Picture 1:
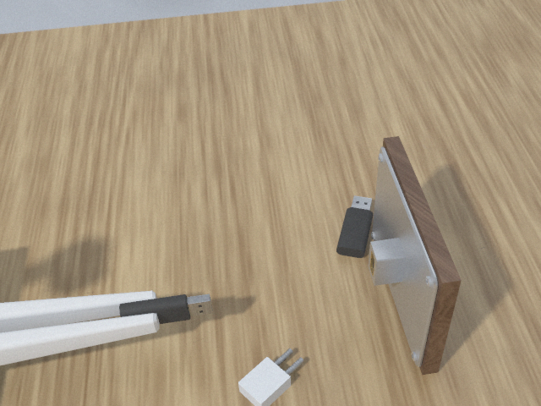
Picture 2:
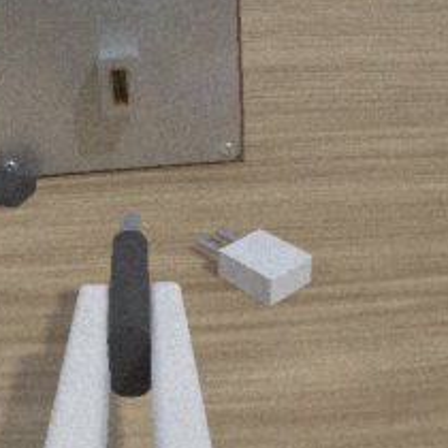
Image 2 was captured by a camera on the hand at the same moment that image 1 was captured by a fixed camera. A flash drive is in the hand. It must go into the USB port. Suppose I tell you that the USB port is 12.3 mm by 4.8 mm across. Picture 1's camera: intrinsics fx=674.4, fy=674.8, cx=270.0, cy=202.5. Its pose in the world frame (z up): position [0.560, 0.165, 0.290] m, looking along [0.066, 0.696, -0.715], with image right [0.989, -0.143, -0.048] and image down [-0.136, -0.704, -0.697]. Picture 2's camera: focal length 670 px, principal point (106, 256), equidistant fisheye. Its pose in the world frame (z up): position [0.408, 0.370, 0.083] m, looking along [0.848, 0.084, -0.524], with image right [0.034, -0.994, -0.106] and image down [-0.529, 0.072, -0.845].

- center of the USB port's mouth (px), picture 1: (372, 263)
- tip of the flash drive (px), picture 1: (211, 303)
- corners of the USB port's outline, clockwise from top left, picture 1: (371, 252), (374, 259), (372, 274), (370, 267)
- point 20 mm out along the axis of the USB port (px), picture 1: (334, 269)
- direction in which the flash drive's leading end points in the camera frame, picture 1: [0.99, -0.14, 0.07]
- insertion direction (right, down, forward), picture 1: [0.99, -0.14, 0.07]
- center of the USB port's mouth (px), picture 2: (119, 87)
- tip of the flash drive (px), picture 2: (131, 235)
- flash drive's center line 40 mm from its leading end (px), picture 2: (130, 342)
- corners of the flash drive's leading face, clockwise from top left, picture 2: (120, 213), (139, 212), (141, 256), (122, 256)
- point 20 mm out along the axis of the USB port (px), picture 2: (118, 105)
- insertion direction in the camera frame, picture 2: [0.03, -0.53, 0.85]
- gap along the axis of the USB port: 86.0 mm
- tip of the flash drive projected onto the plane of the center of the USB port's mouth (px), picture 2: (131, 112)
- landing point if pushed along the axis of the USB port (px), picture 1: (372, 280)
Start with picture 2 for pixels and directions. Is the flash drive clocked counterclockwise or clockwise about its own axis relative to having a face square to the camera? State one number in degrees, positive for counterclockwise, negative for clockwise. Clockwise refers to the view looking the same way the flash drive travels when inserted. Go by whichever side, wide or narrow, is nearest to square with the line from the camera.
+3
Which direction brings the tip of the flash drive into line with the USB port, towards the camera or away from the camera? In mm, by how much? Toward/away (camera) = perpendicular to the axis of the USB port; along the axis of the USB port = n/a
towards, 9.2 mm
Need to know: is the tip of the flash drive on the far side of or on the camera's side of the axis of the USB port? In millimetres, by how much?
far side, 9.2 mm
